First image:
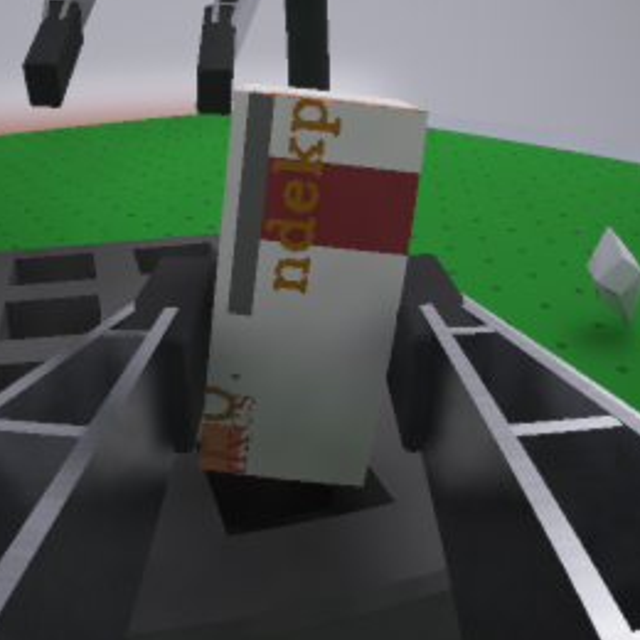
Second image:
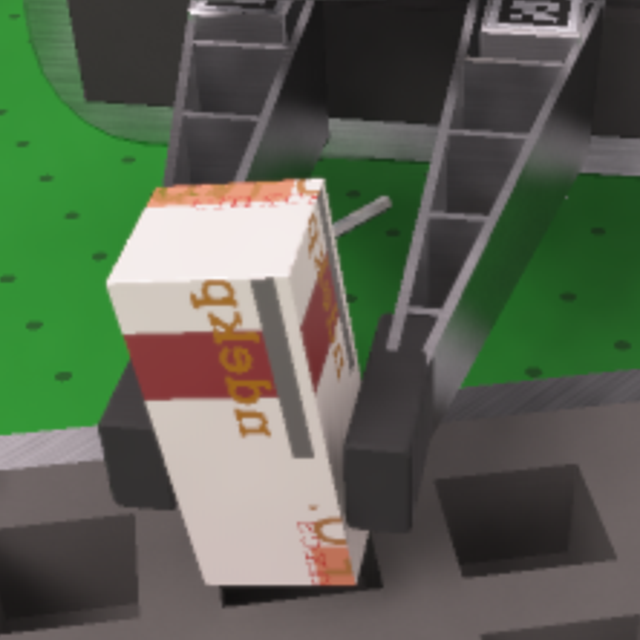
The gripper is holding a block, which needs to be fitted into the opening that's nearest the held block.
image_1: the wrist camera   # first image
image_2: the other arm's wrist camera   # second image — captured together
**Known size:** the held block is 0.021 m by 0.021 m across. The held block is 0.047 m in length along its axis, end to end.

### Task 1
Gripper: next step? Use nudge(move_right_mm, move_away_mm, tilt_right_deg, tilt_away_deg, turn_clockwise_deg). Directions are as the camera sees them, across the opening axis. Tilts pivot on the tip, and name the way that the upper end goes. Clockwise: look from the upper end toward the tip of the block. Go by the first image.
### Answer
nudge(0.9, -2.4, -7, -2, -18)
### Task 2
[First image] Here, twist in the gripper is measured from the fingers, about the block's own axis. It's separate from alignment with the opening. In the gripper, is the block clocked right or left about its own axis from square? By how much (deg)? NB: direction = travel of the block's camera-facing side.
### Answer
0°
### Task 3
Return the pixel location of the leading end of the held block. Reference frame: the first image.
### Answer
(282, 437)
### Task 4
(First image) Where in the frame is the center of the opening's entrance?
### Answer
(288, 472)
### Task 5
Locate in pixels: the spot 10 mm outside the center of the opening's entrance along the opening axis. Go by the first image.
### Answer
(289, 412)
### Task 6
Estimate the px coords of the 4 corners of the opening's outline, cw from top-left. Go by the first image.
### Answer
(194, 442), (336, 420), (395, 502), (227, 536)
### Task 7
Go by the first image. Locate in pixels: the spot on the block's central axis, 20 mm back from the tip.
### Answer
(301, 305)
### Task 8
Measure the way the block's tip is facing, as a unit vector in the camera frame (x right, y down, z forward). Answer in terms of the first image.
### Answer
[-0.09, 0.97, 0.20]
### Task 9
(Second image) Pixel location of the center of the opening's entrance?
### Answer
(294, 545)
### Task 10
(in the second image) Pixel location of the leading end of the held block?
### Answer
(295, 533)
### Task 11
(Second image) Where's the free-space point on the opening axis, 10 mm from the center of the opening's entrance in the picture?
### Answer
(289, 490)
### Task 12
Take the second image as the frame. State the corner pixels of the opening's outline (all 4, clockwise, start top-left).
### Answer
(210, 504), (360, 487), (383, 588), (221, 608)
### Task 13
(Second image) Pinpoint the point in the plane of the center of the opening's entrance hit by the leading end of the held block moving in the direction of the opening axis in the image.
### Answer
(297, 556)
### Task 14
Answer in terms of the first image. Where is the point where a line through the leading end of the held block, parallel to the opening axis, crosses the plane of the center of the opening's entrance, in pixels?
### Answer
(282, 462)
